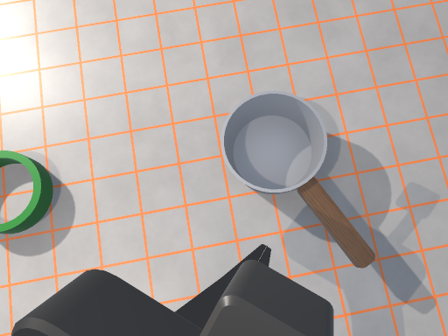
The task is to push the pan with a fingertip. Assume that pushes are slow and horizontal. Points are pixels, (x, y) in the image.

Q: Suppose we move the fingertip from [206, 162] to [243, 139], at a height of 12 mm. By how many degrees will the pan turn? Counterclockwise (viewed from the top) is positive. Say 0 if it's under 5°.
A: -14
